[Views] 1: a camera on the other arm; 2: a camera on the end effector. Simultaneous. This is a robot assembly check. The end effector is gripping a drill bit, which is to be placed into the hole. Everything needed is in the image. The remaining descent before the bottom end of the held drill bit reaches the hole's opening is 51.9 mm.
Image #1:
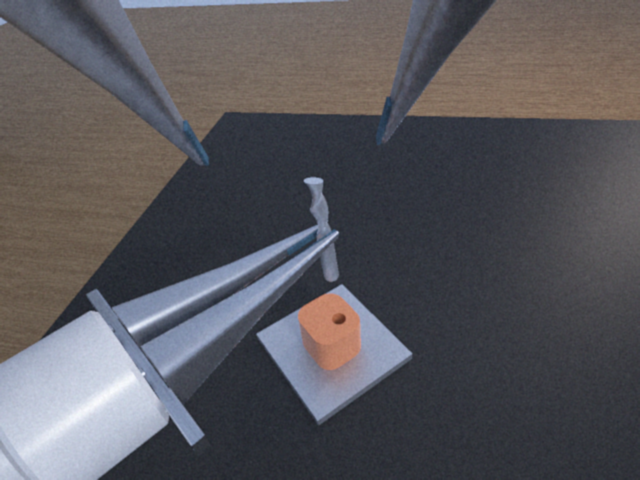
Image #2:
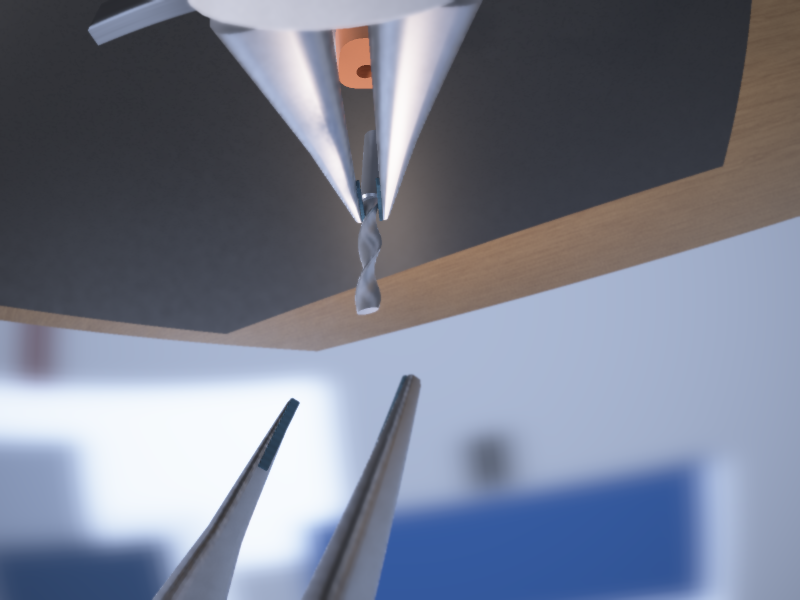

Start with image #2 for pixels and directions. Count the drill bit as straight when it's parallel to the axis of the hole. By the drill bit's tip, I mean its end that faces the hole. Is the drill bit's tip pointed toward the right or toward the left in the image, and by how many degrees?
Toward the right, 7°
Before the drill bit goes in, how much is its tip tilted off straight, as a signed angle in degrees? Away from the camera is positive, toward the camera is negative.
+10°
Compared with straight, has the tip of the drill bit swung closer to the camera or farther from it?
farther
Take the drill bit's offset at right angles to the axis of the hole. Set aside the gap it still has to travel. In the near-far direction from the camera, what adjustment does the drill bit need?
Move it farther from the camera.
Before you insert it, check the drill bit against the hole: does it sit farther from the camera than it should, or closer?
Closer
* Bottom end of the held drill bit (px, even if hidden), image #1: (331, 275)
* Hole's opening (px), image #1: (338, 318)
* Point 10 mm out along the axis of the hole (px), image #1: (338, 310)
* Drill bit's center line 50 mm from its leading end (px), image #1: (323, 233)
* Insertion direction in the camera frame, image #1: [0.08, 0.75, 0.66]
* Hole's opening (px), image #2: (365, 71)
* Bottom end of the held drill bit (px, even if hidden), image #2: (374, 135)
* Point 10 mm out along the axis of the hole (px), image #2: (367, 83)
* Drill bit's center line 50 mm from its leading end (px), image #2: (371, 213)
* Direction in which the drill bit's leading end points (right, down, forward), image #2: [0.00, -0.91, 0.42]
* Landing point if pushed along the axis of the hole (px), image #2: (365, 67)
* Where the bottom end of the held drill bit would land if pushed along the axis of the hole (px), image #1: (335, 321)
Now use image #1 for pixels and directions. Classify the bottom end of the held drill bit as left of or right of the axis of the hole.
Left
